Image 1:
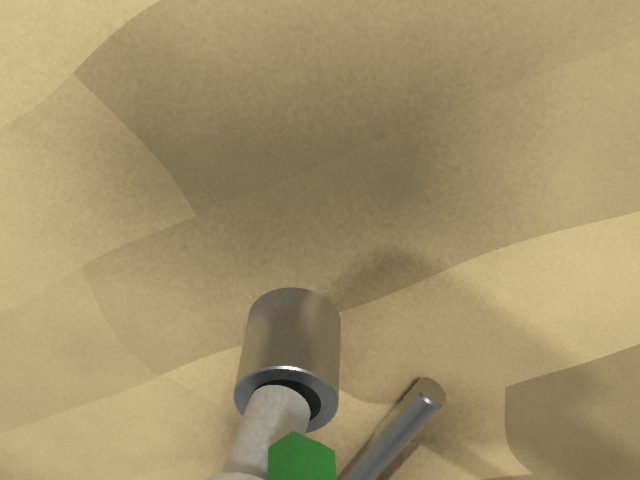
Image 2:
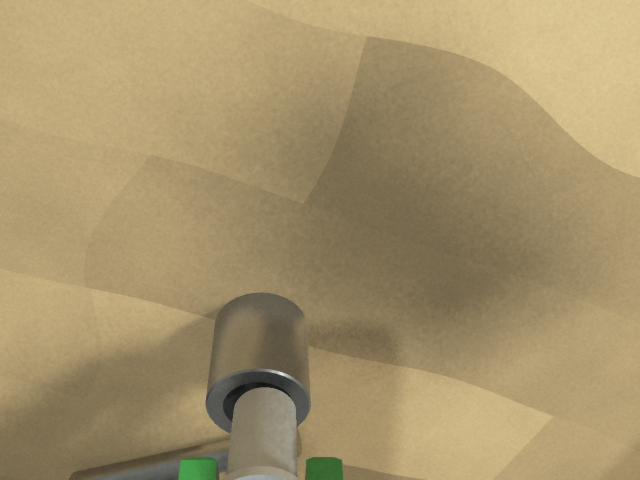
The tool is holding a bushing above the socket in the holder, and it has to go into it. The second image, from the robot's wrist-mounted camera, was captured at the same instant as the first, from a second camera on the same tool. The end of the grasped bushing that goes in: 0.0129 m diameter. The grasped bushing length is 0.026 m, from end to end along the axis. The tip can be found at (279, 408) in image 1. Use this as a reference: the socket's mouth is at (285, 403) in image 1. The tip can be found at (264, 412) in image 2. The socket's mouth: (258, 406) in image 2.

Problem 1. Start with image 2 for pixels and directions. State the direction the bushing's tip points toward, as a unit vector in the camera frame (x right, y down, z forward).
[-0.03, -0.43, 0.90]
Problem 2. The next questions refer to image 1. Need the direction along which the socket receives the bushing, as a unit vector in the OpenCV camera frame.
[0.06, -0.61, 0.79]
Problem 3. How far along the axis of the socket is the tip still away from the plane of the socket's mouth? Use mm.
3.6 mm
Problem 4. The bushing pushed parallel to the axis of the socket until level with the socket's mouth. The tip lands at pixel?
(281, 394)
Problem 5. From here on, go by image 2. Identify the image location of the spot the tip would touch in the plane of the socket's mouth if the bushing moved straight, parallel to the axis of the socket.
(265, 399)
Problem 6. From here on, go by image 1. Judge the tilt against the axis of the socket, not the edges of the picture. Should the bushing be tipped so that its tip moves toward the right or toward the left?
Its tip should move toward the left.
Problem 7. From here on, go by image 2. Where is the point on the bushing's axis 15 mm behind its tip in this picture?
(262, 465)
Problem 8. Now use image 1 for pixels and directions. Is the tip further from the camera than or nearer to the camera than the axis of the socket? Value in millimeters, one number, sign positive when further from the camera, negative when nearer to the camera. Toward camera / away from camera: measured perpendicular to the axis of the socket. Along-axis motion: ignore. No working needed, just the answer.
-2.6
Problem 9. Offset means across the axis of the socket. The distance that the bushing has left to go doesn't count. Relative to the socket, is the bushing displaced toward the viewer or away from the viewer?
Toward the viewer
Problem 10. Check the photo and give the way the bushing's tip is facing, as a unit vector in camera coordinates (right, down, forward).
[0.20, -0.50, 0.84]
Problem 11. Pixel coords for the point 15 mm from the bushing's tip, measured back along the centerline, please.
(260, 466)
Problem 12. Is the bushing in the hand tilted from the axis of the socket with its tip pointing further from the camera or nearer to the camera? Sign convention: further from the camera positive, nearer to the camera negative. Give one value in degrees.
6
